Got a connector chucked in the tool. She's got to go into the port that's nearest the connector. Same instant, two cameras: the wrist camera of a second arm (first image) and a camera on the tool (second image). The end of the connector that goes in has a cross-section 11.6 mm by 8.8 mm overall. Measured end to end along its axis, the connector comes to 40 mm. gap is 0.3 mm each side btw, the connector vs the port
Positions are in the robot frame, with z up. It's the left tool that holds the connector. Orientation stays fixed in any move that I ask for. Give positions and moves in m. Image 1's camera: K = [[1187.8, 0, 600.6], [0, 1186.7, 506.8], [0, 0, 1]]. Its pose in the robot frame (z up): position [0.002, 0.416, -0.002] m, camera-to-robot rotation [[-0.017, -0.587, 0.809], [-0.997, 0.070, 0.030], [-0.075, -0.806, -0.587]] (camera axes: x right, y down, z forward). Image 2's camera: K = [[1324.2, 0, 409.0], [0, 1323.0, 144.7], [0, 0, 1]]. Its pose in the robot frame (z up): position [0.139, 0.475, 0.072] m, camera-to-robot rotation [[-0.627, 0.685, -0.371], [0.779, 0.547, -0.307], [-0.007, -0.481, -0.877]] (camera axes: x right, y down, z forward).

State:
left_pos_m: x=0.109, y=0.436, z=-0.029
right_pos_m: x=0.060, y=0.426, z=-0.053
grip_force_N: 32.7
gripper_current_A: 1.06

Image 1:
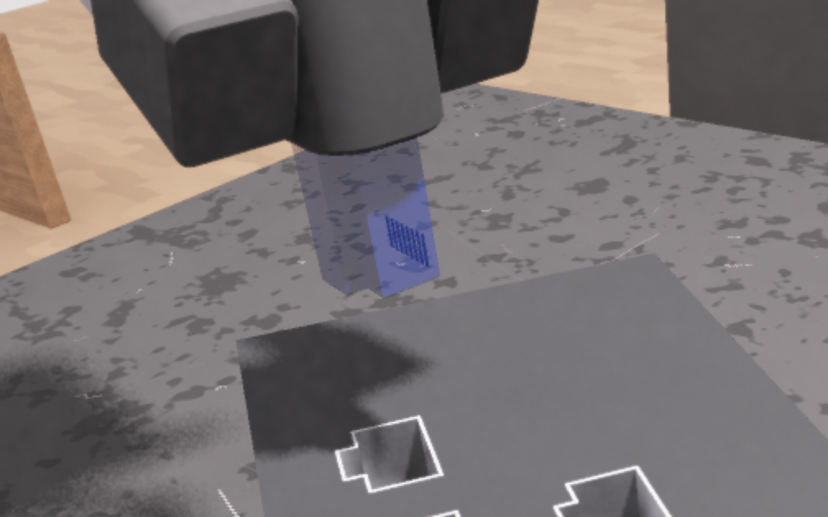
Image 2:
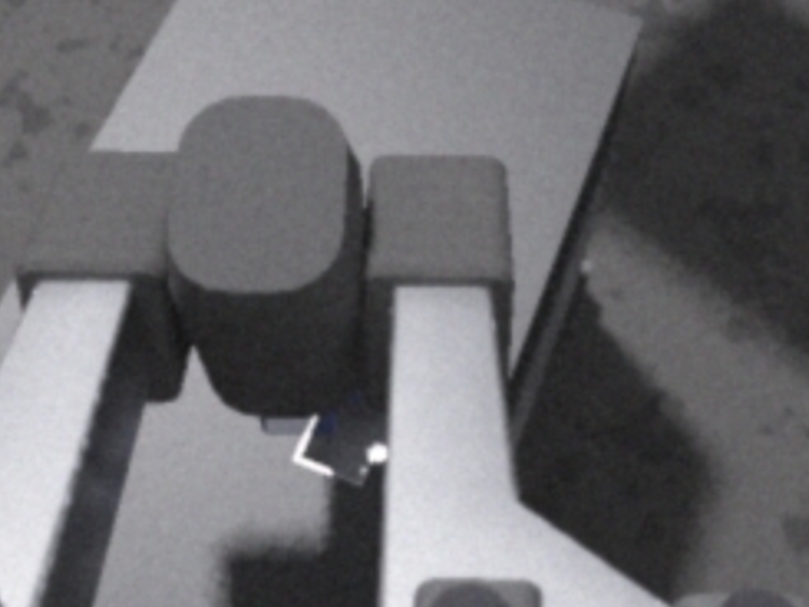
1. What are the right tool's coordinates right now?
x=0.060, y=0.426, z=-0.053
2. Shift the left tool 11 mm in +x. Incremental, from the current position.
x=0.011, y=0.000, z=0.000
